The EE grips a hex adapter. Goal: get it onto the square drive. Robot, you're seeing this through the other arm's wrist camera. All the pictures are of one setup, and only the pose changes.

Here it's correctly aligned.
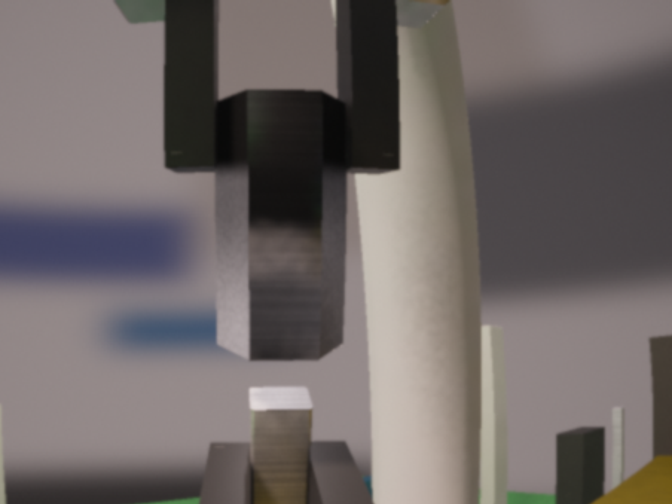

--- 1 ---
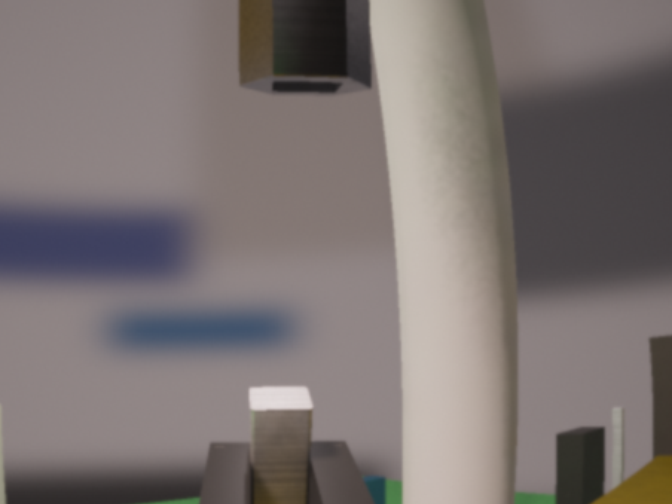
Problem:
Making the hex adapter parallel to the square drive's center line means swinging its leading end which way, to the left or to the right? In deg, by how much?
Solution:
0 degrees
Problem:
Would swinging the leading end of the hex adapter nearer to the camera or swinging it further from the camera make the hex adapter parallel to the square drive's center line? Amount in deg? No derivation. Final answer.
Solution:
4 degrees nearer
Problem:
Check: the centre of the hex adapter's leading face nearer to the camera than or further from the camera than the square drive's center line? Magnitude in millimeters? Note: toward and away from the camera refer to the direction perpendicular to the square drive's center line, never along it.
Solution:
0 mm
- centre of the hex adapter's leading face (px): [305, 87]
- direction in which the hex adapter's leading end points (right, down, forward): [0.01, 0.94, 0.34]

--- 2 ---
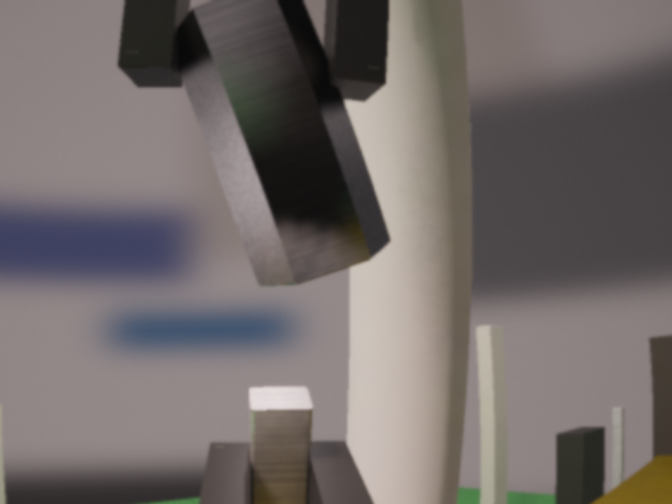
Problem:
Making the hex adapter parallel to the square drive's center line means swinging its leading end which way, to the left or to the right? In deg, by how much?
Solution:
19 degrees left
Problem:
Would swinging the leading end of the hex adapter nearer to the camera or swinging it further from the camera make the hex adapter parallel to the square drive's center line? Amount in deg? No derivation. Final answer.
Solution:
2 degrees nearer
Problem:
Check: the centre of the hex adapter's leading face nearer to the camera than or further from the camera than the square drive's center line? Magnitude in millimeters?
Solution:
8 mm nearer
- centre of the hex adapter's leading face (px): [326, 264]
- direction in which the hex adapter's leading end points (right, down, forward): [0.34, 0.90, 0.27]

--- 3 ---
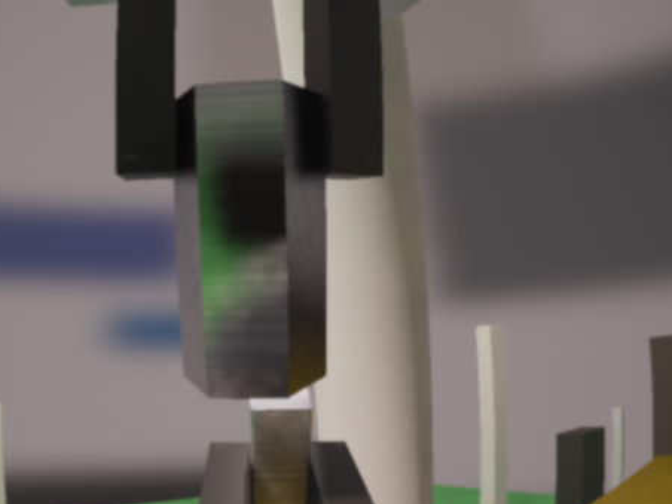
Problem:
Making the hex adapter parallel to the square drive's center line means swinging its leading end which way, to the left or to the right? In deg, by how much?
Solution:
1 degree left
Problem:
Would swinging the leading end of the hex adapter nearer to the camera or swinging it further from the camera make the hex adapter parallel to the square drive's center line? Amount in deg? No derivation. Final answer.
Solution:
1 degree further
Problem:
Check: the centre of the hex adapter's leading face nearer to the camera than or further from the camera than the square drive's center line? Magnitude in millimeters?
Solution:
15 mm nearer
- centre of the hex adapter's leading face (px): [254, 377]
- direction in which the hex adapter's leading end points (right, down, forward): [0.03, 0.96, 0.27]

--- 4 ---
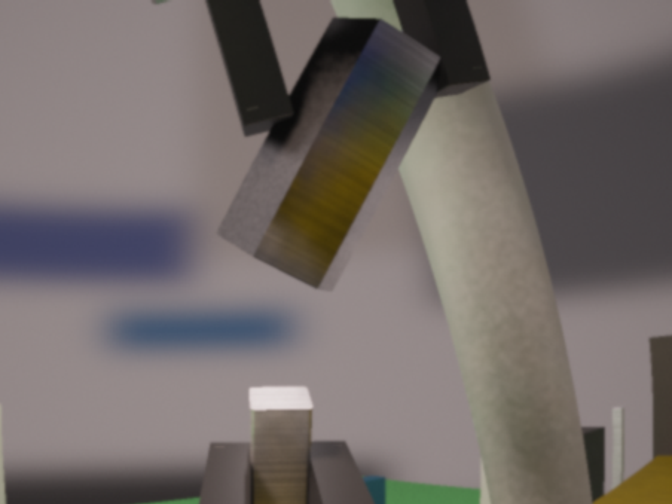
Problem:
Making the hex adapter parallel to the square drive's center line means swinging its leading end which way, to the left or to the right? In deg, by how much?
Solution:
27 degrees right
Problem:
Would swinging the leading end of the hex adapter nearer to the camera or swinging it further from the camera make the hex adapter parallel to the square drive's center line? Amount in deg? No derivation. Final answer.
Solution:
2 degrees further
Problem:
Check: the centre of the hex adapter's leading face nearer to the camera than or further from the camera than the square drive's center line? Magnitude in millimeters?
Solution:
2 mm nearer
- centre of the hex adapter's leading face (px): [275, 263]
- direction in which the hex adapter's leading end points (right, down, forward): [-0.46, 0.86, 0.24]

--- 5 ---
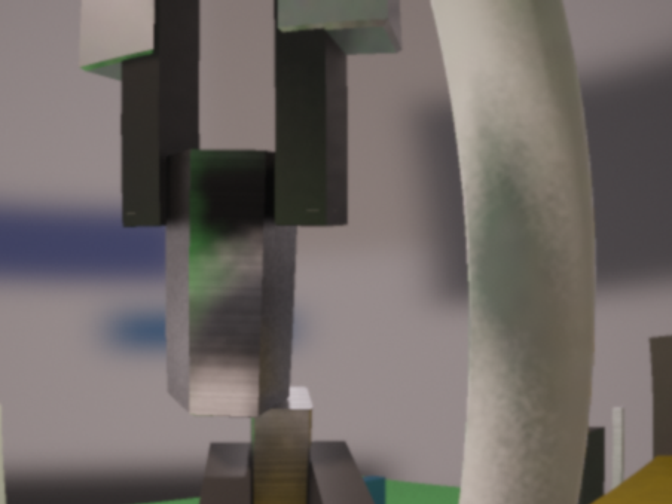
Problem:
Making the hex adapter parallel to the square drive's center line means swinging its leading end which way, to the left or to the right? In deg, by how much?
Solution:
2 degrees right
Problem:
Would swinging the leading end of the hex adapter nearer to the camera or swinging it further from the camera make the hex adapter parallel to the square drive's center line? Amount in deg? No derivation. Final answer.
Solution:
0 degrees
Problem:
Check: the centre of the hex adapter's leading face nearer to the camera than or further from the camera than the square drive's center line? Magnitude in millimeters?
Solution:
0 mm
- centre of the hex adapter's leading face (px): [227, 396]
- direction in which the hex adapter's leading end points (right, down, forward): [-0.03, 0.96, 0.28]

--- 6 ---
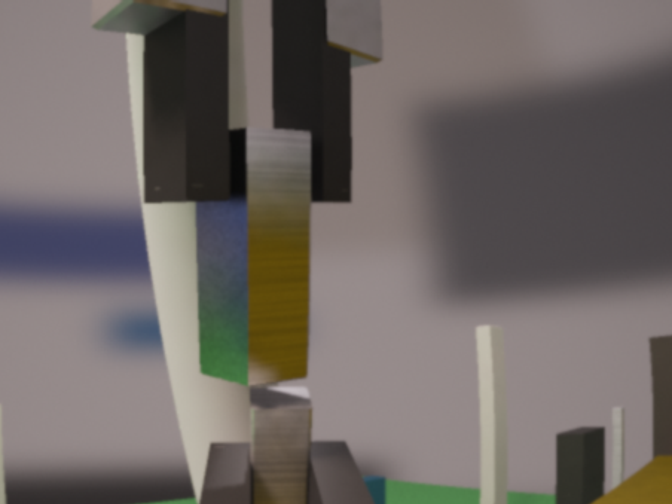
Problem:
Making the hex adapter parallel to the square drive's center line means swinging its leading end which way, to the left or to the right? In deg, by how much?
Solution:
0 degrees
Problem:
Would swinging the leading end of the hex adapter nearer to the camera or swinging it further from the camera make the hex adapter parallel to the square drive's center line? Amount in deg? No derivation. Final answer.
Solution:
0 degrees
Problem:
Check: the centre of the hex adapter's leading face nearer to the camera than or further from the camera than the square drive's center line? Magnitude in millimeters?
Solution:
5 mm further
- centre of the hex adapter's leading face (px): [256, 367]
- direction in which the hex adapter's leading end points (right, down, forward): [0.01, 0.96, 0.28]

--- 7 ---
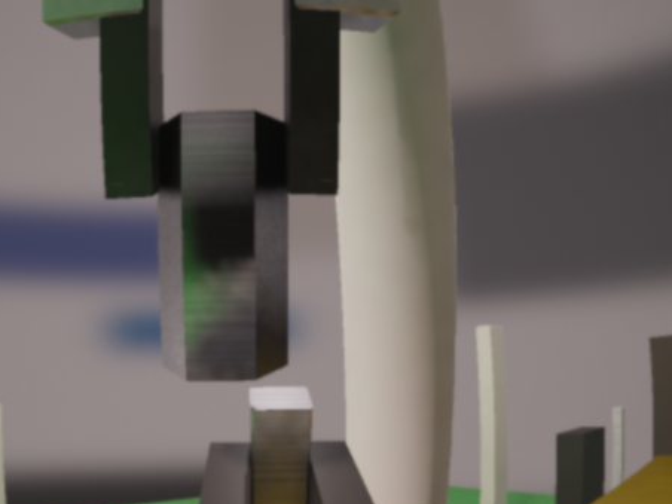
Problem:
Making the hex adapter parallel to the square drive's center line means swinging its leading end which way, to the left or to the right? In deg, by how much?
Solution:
0 degrees
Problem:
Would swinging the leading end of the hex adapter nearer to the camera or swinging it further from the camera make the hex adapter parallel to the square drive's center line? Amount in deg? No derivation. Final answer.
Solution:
4 degrees further
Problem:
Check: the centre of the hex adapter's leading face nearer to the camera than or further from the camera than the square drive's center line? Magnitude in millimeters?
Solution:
1 mm nearer
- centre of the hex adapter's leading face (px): [224, 366]
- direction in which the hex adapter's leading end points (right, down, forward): [0.01, 0.97, 0.22]
